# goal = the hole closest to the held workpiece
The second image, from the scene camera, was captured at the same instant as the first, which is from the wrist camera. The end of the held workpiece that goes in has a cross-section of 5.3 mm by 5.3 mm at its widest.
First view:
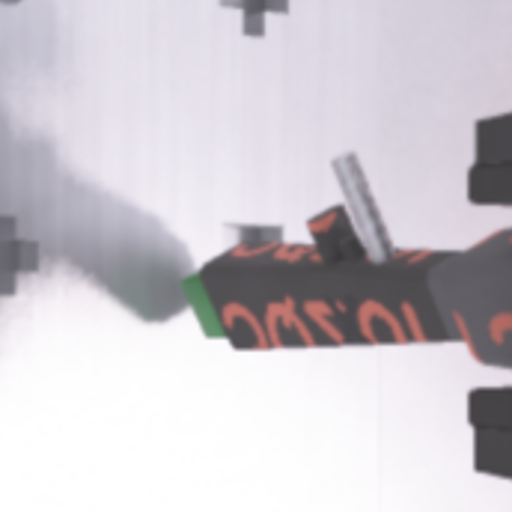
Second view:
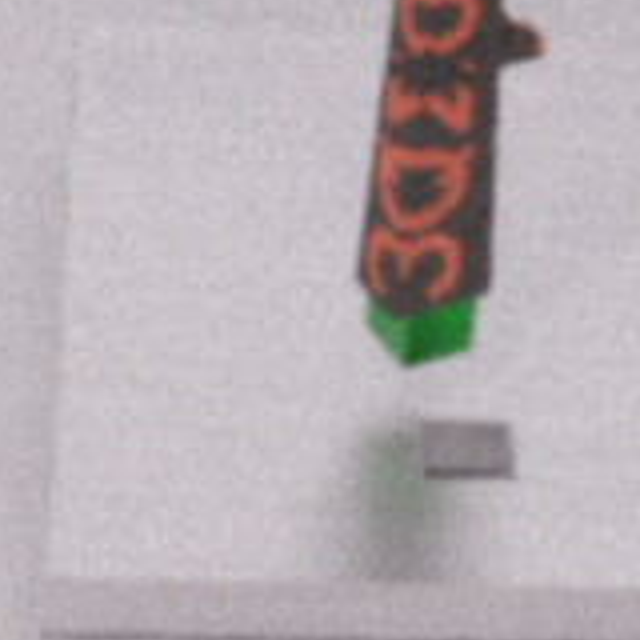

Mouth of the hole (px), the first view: [253, 259]
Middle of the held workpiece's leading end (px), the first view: [216, 296]
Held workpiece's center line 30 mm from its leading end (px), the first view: [424, 296]
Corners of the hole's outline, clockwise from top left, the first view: [223, 224], [283, 226], [283, 294], [223, 293]
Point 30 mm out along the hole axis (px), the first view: [458, 252]
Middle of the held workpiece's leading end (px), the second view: [418, 339]
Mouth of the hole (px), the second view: [467, 448]
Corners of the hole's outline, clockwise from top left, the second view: [418, 417], [509, 419], [516, 479], [423, 477]
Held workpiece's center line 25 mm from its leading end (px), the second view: [447, 20]
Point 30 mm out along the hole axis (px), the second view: [506, 63]
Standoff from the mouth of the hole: 4.2 mm
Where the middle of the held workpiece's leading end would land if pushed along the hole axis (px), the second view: [413, 389]
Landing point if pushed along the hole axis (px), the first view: [193, 296]
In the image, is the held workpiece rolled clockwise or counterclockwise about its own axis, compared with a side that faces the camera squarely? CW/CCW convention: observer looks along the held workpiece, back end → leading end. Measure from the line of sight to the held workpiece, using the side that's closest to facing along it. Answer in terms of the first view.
Counterclockwise
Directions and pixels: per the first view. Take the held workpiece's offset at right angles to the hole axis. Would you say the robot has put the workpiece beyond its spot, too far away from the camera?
No
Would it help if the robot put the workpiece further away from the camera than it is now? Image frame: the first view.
Yes
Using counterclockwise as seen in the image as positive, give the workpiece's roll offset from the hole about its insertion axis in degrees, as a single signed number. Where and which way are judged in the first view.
27
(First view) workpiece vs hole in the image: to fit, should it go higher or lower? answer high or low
high
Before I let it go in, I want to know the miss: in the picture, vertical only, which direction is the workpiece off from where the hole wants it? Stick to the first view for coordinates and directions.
Down
